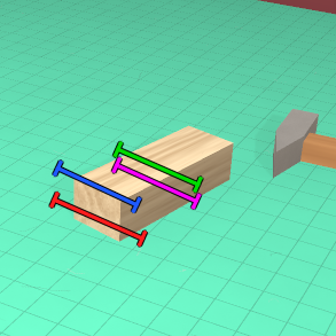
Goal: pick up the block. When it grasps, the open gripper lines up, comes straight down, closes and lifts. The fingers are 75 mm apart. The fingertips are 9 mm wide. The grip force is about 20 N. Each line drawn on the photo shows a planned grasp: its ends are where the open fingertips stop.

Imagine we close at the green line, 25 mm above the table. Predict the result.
It's held firmly, and lifts cleanly.
